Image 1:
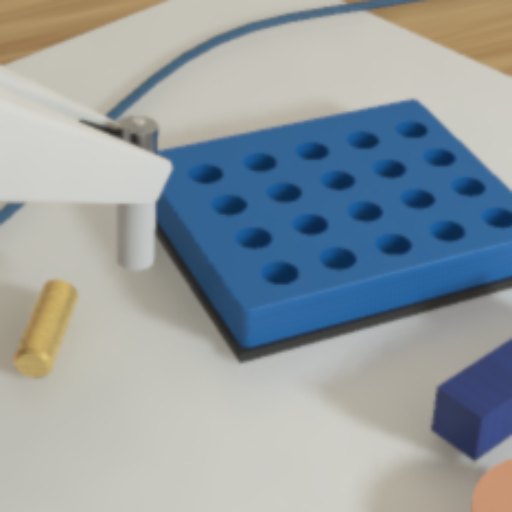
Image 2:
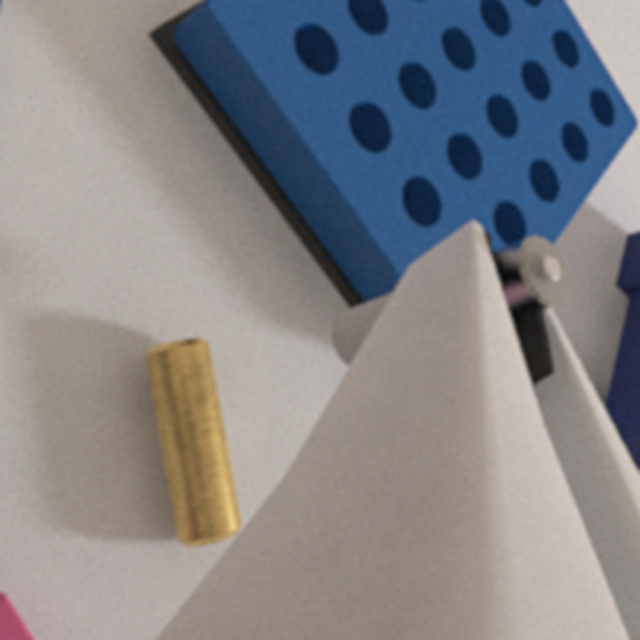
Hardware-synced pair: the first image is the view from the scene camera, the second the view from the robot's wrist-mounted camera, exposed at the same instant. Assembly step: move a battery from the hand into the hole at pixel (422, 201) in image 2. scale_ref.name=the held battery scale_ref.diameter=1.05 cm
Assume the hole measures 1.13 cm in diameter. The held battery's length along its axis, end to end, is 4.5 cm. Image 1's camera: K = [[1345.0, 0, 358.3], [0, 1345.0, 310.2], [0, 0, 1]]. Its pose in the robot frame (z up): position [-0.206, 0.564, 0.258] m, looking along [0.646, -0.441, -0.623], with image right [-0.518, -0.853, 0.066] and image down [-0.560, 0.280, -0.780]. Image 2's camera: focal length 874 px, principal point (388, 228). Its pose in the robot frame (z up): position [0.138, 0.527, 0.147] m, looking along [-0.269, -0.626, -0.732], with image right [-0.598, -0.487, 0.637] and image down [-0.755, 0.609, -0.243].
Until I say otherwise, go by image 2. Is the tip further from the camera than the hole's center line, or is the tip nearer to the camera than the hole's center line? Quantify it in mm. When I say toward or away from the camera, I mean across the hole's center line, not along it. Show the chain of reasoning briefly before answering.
Image 2: tip at (353, 340), hole at (422, 201)
Image 1: tip at (135, 261), hole at (253, 237)
Let g be the gap along the axis, d the offset away from image 2's camera, and s the offset downward in image 2
s ≈ 21.2 mm
In image 2 it looks -20.4 mm out along the axis: 0.72 g + 0.7 d - 0.06 s = -20.4
In image 1 it looks -33.8 mm across the axis (right is positive): 1.0 d + 0.03 s = -33.8
Solving: g = 6.9 mm, d = -34.4 mm
=> nearer, 34.4 mm

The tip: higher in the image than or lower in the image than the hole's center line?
lower

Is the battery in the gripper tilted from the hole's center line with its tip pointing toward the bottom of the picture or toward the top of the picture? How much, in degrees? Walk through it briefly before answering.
Tip at (353, 340)
30 mm back along its center line: (475, 295)
If it were straight, that would be at (473, 310)
The difference has a component of 13.0 px toward the top of the picture
At about 6.55 px/mm, that's 13.0 / 6.55 = 2.0 mm
Its tail end leans asin(2.0 / 30) = 4° that way, so its tip points toward the bottom of the picture
=> down, 4°

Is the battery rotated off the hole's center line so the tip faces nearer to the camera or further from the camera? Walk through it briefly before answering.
If it were straight, the battery would be seen about 39° from end-on
It's seen about 42° from end-on
Its tail end leans 42 - 39 = 3° further from the camera, so its tip points nearer to the camera
=> nearer
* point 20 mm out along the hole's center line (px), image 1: (254, 182)
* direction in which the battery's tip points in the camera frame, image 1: [-0.12, 0.82, 0.56]
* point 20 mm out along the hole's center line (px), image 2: (490, 174)
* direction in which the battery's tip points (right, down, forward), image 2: [-0.65, 0.32, 0.69]
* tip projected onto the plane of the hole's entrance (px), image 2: (331, 345)
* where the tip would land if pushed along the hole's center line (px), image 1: (135, 279)
